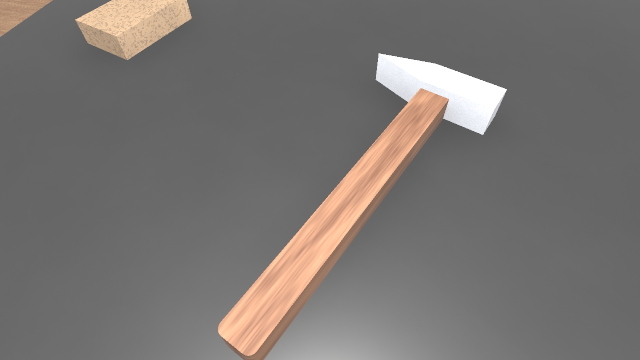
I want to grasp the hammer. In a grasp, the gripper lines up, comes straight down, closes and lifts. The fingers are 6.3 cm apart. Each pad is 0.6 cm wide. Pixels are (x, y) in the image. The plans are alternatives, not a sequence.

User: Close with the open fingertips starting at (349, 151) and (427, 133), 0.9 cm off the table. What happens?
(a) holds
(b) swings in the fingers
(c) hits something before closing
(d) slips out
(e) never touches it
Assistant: c

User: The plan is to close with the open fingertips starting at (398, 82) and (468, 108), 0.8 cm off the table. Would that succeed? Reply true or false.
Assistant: false
